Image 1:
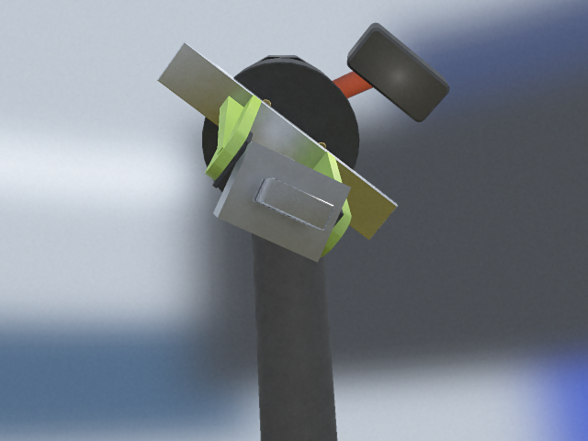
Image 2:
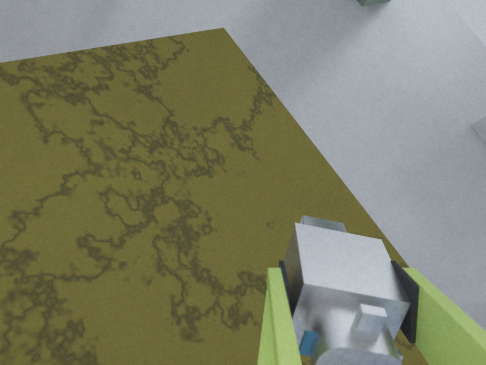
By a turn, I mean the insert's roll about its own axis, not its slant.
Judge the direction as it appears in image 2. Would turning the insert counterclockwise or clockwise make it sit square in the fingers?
counterclockwise

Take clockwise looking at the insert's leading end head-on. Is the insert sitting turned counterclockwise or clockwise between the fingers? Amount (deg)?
counterclockwise, 12°

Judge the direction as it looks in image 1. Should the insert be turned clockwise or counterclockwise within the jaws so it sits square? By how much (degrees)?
clockwise, 12°

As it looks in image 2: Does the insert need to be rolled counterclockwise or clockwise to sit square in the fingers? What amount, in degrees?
counterclockwise, 12°
